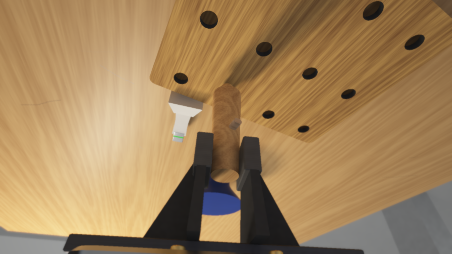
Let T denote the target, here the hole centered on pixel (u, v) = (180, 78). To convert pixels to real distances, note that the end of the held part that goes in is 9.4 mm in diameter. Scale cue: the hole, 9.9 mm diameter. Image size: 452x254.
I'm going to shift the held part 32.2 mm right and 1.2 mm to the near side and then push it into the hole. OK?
No. That move goes the wrong way. Shift the held part 32.2 mm left and 1.2 mm to the near side. Then push it straight in.

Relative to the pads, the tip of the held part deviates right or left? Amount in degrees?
0 degrees
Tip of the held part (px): (227, 88)
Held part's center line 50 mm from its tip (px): (225, 146)
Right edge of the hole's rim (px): (188, 79)
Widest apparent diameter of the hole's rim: 15 px
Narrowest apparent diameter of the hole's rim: 11 px
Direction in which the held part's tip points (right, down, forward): [0.02, -0.75, 0.66]
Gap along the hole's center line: 1.6 mm
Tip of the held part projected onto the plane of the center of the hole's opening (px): (227, 86)
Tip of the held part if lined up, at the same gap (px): (180, 80)
